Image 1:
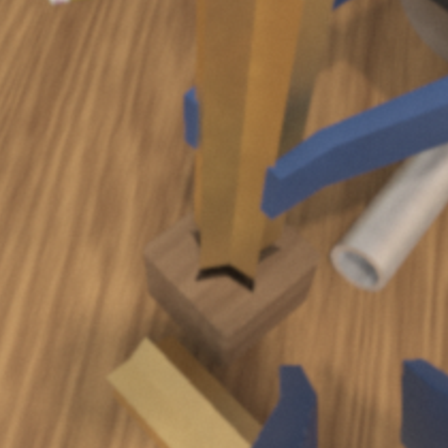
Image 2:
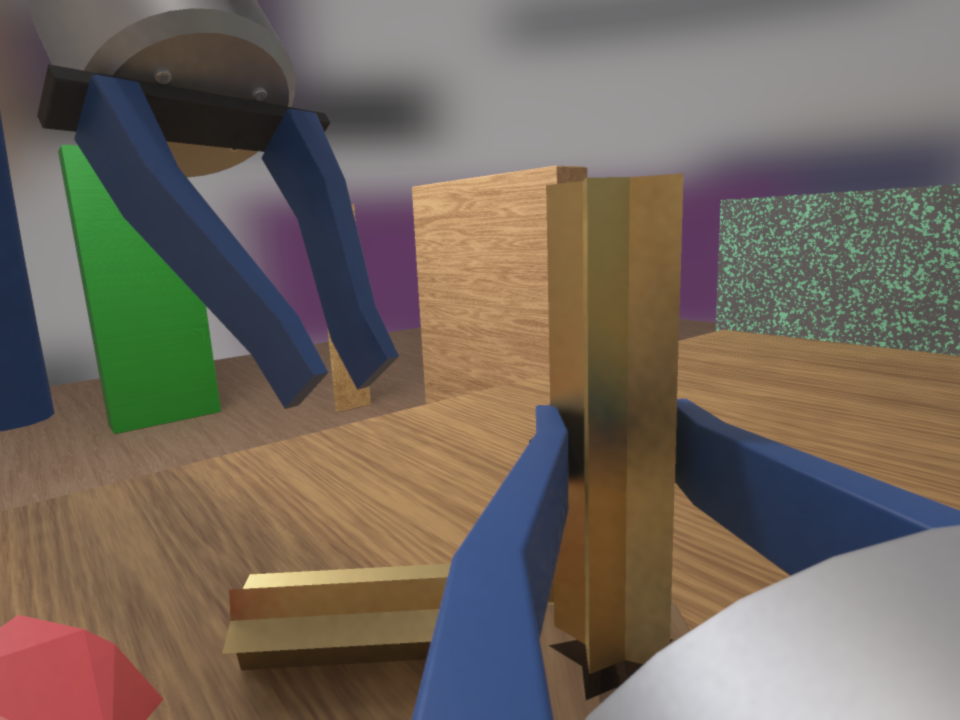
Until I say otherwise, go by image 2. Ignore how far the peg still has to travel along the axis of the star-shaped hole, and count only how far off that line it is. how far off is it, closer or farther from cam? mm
closer, 1 mm
